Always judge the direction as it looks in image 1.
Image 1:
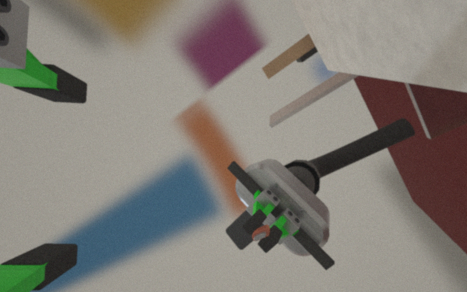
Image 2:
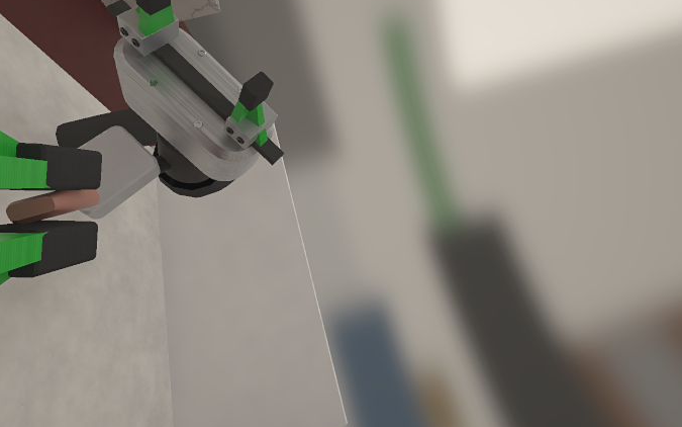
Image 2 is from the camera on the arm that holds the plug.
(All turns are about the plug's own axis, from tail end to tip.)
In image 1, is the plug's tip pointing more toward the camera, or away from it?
toward

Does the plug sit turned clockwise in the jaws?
yes
